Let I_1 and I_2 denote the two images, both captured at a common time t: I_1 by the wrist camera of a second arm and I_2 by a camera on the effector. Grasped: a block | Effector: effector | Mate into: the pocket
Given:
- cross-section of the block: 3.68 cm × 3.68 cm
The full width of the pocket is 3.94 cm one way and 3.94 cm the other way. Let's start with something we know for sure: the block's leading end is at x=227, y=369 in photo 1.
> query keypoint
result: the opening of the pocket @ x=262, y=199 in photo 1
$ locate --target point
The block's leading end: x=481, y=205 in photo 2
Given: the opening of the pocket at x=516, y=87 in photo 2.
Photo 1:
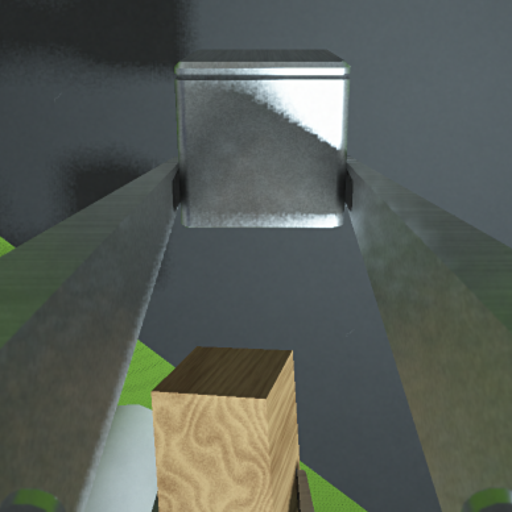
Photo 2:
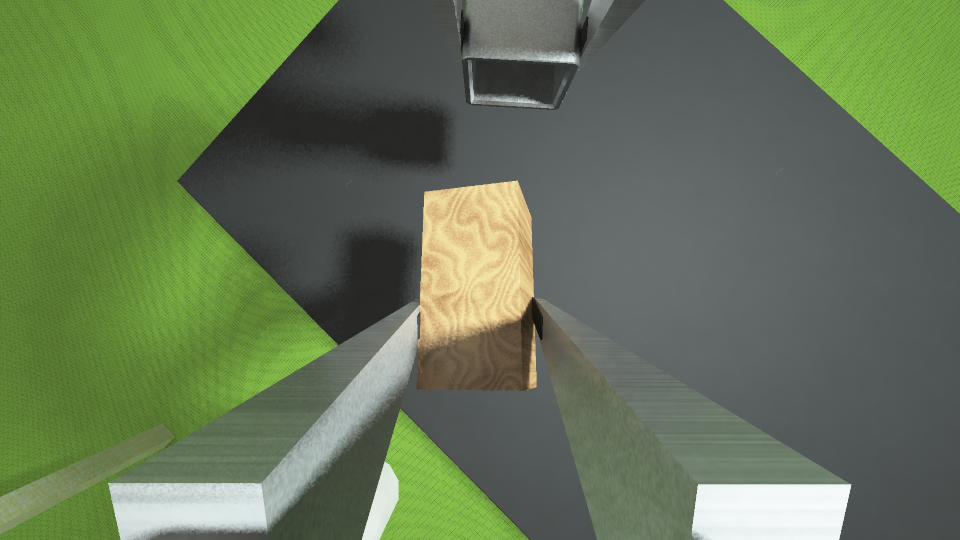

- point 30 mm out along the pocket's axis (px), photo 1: x=262, y=281
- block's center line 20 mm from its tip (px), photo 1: x=230, y=428
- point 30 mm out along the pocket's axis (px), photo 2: x=511, y=153
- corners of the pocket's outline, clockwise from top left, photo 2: x=471, y=62, x=569, y=67, x=552, y=107, x=473, y=102
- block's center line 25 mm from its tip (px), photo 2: x=481, y=262
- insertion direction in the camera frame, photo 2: [0.06, -1.00, -0.01]
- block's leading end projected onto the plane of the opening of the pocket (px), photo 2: x=490, y=72
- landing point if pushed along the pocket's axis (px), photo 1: x=223, y=212
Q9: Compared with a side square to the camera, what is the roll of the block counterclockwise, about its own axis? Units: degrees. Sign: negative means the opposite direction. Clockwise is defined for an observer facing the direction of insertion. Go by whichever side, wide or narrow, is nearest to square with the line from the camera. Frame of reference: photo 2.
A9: 15
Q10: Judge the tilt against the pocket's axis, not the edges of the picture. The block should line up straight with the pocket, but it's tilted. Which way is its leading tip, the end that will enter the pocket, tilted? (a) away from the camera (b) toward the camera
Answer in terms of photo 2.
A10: a
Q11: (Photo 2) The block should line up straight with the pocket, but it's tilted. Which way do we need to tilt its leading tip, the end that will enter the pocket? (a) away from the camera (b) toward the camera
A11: b
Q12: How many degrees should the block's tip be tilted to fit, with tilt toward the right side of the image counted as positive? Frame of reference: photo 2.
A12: 4°
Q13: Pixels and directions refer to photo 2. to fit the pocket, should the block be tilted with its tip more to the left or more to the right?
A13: right
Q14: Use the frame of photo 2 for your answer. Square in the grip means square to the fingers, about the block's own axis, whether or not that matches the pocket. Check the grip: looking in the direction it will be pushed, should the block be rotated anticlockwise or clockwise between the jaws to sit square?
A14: It should be rotated clockwise between the jaws.
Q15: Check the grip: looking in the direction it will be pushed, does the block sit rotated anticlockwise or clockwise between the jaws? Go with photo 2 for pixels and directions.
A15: It sits rotated anticlockwise between the jaws.
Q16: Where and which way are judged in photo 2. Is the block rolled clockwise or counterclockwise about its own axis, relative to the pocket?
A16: counterclockwise
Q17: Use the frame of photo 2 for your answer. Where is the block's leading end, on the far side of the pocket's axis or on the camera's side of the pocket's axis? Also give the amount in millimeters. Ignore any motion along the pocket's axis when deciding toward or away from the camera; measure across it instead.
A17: 12.1 mm to the camera's side
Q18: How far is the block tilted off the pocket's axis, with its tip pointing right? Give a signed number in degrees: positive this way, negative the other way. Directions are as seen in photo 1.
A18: -3
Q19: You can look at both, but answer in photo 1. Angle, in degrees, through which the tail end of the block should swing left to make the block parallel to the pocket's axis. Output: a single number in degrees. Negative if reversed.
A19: 3
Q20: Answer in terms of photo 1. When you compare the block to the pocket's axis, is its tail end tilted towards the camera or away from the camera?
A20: towards
